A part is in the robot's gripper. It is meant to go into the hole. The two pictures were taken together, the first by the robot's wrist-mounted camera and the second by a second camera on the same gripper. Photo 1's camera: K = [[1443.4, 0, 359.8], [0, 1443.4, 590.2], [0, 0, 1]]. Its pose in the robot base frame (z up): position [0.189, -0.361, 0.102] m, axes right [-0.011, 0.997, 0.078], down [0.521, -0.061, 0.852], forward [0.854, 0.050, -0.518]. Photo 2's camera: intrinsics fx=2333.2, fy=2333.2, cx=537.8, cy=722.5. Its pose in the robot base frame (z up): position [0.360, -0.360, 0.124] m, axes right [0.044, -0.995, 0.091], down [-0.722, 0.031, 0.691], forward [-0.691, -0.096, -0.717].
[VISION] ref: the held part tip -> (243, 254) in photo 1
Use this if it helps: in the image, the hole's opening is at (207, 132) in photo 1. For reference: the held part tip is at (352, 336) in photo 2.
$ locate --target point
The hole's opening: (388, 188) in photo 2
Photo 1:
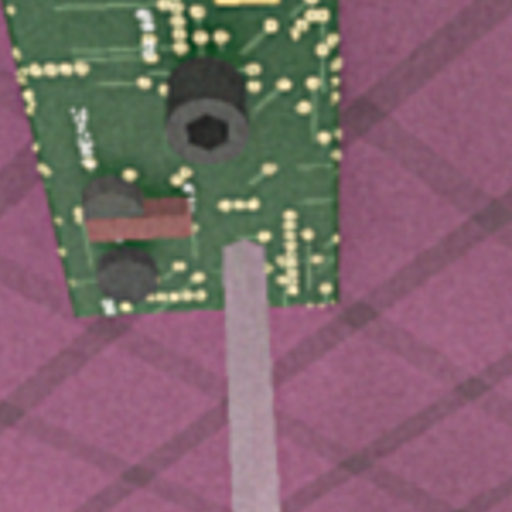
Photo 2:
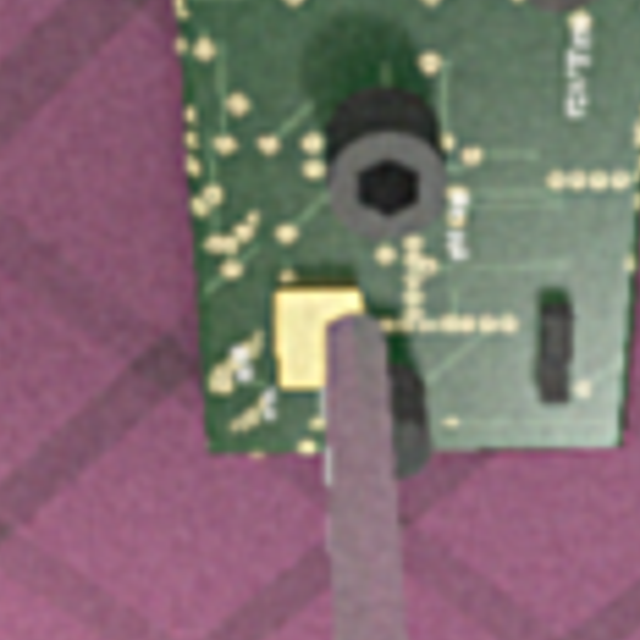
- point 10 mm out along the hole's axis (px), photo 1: (210, 209)
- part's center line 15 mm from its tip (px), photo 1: (250, 387)
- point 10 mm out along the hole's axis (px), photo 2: (395, 276)
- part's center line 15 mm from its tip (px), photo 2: (361, 497)
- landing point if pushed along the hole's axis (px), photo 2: (343, 191)
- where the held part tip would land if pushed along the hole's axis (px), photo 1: (237, 129)
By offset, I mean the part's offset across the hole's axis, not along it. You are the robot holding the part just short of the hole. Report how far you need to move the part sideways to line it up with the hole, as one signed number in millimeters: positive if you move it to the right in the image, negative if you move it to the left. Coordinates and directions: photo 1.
-2.8 mm
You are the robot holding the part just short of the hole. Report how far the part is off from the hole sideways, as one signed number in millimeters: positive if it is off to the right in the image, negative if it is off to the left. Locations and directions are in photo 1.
+2.8 mm
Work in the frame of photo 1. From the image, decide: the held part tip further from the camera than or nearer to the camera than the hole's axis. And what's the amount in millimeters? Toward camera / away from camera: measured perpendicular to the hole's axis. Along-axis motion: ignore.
nearer, 0.3 mm
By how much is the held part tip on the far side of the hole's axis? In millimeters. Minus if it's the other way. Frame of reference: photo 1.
-0.3
